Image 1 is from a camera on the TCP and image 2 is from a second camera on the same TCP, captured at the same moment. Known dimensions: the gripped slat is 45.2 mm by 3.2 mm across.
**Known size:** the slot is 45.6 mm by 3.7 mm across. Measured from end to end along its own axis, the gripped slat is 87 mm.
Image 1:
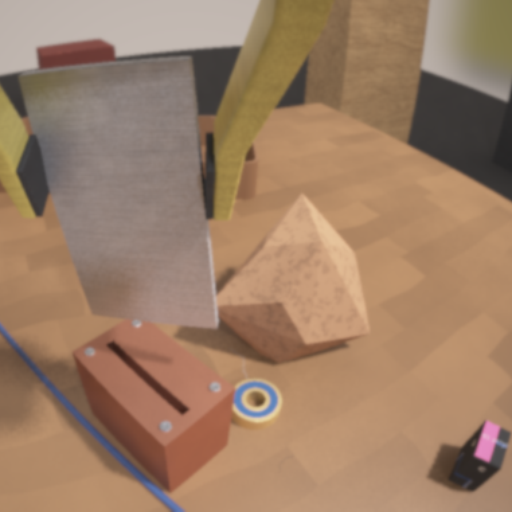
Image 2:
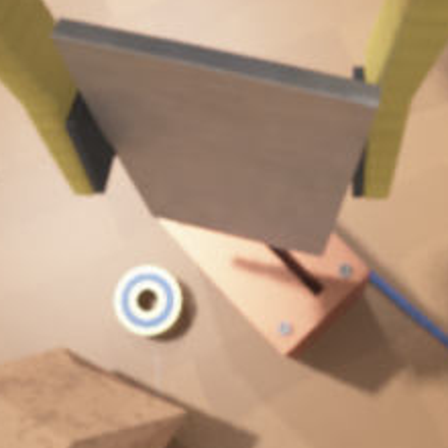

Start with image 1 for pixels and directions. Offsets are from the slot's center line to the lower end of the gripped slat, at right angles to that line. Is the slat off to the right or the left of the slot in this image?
The right
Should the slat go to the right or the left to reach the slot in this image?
The left
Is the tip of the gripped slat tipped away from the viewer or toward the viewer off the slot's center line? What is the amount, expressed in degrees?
1° away
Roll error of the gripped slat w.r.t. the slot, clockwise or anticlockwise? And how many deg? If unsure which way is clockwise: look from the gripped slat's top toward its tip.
34° anticlockwise
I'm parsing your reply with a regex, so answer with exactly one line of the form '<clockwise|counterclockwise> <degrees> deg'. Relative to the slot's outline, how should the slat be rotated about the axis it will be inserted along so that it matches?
clockwise 34 deg
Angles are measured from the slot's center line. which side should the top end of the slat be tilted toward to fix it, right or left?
right
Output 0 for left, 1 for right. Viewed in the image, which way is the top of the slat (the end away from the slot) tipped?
0
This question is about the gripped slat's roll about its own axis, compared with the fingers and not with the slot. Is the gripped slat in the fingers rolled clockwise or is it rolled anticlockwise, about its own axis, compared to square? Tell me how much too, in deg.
11° clockwise
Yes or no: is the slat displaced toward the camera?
No
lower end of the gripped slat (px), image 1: (152, 319)
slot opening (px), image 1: (144, 375)
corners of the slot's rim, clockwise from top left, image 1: (105, 344), (112, 339), (189, 409), (182, 414)
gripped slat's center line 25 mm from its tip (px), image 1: (139, 265)
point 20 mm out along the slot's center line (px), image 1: (140, 342)
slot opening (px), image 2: (267, 238)
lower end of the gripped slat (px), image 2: (237, 232)
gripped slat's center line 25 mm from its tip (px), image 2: (232, 202)
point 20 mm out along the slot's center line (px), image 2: (259, 221)
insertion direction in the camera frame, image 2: [0.01, 0.35, 0.94]
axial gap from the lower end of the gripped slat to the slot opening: 27 mm
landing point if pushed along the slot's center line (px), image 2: (251, 253)
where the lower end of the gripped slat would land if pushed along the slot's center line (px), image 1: (157, 365)
